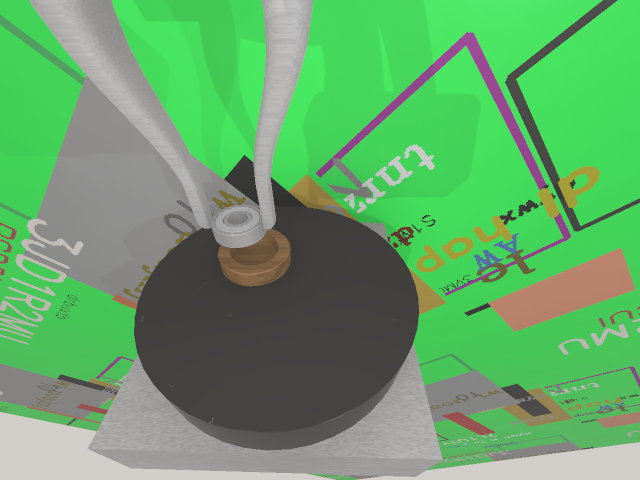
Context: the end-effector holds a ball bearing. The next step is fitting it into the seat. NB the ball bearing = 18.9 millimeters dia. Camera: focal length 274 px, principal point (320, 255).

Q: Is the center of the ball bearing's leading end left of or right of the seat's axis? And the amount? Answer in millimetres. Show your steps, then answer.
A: Leading end at (240, 231), seat at (254, 248)
Gap along the axis ≈ 9.5 mm
Pushed straight in, it lands at (244, 250)
Its miss has a component of 10.0 px left
Scale that way ≈ 2.58 px/mm
Offset = 10.0 / 2.58 = 3.9 mm
So: 3.9 mm left
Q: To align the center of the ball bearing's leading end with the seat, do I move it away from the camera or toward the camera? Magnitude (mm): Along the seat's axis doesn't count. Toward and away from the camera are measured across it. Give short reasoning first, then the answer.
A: Leading end at (240, 231), seat at (254, 248)
Gap along the axis ≈ 9.5 mm
Pushed straight in, it lands at (244, 250)
Its miss has a component of 0.2 px toward the camera
Scale that way ≈ 1.64 px/mm
Offset = 0.2 / 1.64 = 0.1 mm
So: 0.1 mm away
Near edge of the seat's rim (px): (258, 264)
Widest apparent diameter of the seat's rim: 49 px
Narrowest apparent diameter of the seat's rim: 31 px
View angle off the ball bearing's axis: 54°
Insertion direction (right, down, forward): [-0.04, 0.73, 0.68]
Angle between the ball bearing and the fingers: 0°
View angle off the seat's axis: 49°
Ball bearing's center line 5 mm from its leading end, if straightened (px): (238, 220)
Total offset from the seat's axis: 3.9 mm
